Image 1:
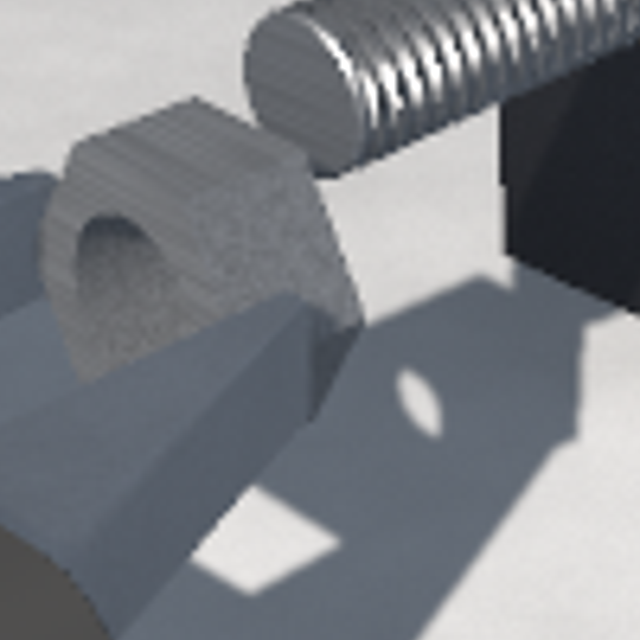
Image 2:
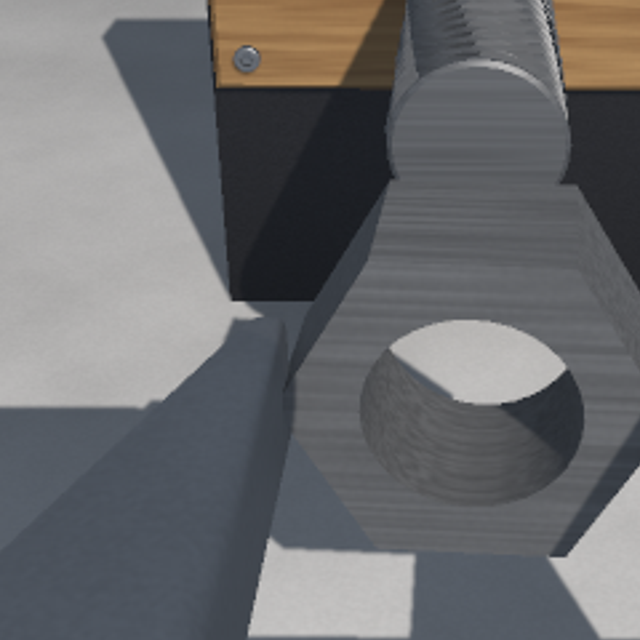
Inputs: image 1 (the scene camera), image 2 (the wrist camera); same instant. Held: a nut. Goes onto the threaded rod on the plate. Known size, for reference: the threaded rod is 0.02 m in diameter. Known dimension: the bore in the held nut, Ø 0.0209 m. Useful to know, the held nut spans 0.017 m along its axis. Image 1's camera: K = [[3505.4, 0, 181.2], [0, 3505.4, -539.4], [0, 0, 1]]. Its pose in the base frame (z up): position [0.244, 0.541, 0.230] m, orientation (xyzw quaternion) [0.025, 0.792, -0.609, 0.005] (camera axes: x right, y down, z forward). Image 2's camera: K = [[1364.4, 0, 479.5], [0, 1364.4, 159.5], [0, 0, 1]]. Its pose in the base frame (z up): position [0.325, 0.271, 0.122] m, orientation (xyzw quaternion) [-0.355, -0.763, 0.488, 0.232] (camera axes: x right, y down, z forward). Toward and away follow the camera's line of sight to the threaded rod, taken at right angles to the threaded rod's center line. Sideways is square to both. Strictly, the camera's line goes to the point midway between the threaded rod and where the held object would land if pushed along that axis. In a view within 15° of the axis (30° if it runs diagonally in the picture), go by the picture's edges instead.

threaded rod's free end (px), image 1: (299, 96)
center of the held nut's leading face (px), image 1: (256, 256)
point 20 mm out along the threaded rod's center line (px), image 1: (162, 156)
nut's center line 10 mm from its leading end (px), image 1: (184, 286)
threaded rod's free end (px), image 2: (478, 148)
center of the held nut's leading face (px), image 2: (482, 320)
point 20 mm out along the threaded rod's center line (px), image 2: (478, 238)
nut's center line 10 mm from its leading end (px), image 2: (476, 374)
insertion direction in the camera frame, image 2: [0.00, -0.42, 0.91]
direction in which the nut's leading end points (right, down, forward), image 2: [0.06, -0.42, 0.91]
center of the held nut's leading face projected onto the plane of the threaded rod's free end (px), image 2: (482, 283)
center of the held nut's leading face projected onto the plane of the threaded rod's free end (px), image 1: (306, 232)
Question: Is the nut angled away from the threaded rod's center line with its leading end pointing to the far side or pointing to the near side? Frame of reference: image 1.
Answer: near side
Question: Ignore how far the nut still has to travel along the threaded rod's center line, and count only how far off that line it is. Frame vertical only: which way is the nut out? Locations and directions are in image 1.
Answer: Toward the bottom
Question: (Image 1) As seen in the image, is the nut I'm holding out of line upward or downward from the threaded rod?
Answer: downward
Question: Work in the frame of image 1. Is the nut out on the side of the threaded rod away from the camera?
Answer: Yes
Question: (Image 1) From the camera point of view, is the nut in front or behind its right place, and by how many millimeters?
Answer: Behind, 8.7 mm
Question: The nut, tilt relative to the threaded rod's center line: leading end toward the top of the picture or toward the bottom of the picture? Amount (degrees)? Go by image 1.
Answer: 2 degrees down
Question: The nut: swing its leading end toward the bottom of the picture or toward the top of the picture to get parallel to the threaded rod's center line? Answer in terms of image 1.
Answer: up
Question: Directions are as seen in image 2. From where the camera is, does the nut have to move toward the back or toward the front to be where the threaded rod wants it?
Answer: front
